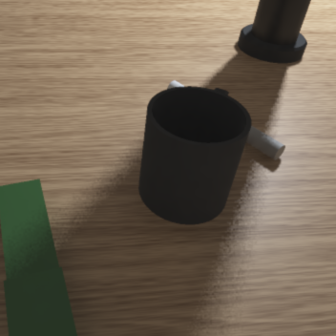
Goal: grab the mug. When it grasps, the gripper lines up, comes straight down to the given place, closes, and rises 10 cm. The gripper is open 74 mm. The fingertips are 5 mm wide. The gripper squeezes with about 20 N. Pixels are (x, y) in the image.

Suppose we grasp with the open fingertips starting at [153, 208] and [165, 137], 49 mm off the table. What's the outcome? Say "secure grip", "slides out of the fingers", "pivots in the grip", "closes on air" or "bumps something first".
secure grip
